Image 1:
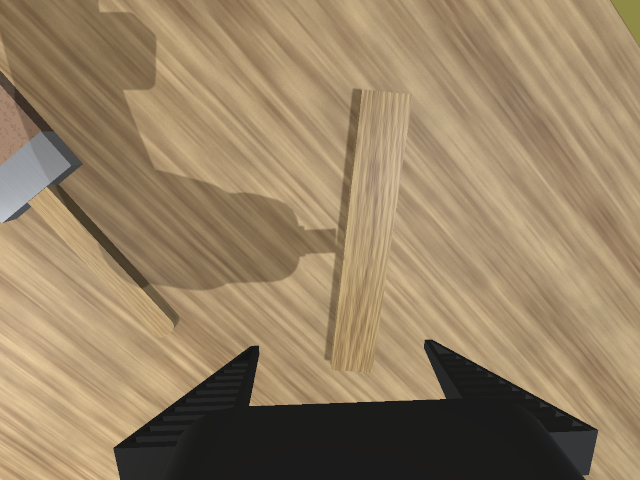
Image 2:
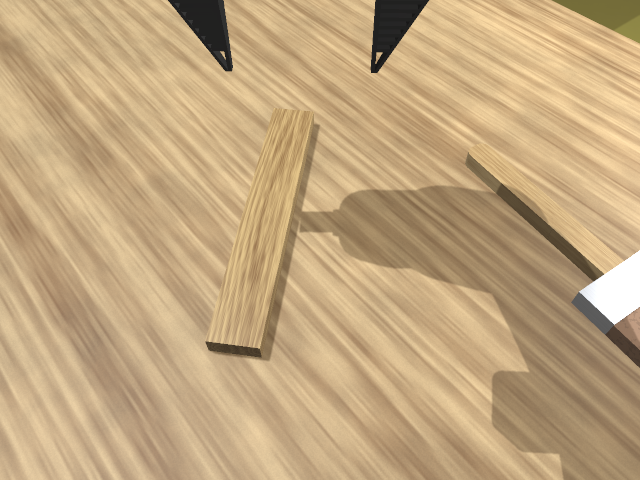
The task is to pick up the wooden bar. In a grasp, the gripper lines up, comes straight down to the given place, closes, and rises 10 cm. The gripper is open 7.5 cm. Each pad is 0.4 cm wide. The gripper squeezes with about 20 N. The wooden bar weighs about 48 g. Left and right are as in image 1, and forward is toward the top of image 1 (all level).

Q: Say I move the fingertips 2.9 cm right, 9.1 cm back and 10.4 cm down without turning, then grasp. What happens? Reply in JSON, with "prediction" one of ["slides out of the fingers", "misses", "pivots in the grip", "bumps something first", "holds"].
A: {"prediction": "misses"}

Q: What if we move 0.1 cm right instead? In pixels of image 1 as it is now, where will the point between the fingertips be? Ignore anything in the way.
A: [343, 346]

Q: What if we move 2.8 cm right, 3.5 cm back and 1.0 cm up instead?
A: [403, 426]

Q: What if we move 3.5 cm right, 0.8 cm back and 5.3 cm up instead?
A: [459, 455]

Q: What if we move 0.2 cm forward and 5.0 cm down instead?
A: [335, 296]
